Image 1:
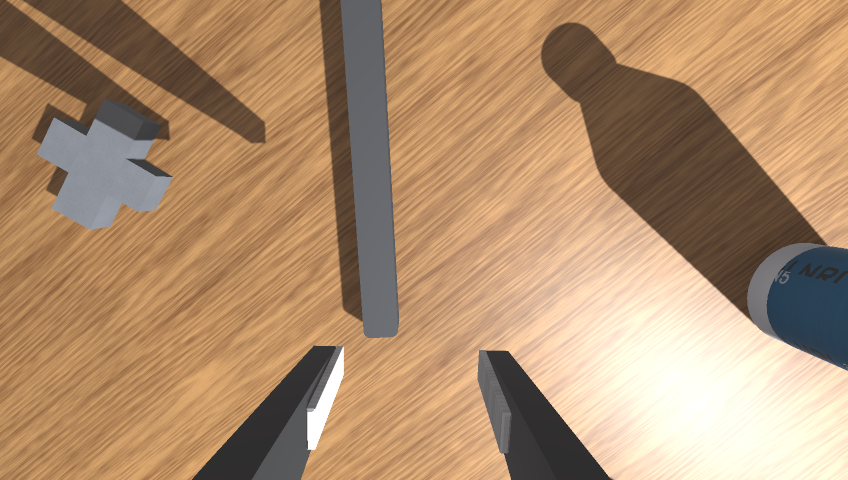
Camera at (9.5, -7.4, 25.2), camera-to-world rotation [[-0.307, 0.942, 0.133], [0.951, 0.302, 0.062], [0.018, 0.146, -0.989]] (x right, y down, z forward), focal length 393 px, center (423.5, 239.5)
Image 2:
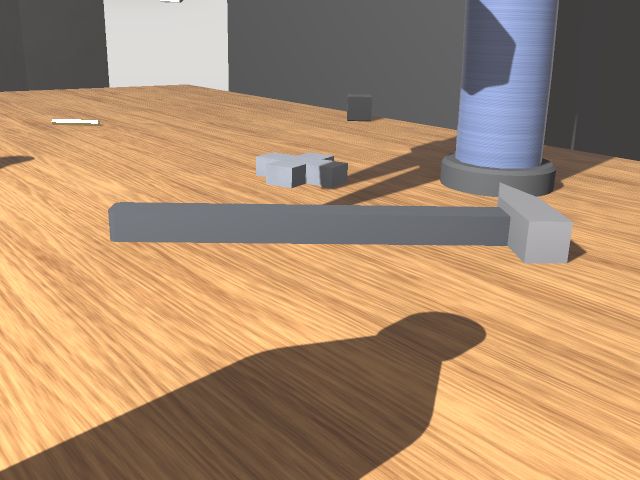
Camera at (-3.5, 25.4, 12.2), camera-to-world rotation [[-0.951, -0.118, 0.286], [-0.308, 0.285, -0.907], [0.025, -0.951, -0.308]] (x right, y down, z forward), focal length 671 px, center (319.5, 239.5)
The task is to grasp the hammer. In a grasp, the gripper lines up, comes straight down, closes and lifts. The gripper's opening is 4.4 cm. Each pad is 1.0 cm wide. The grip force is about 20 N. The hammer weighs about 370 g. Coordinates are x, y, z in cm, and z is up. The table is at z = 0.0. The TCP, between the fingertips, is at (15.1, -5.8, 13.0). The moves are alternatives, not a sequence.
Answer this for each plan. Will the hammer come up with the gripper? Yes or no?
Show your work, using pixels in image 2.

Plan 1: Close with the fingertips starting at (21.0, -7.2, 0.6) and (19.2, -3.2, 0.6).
Open fingertips: (94, 219) and (77, 242)
Their height above the table: 0.6 cm
Way in: clear.
Between the pads: nothing. They close 0.7 cm to the side of it.
Answer: No

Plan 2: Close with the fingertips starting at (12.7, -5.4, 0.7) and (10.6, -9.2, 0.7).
Open fingertips: (205, 243) and (268, 228)
Their height above the table: 0.7 cm
Way in: a finger hits the hammer at (266, 209).
Answer: No
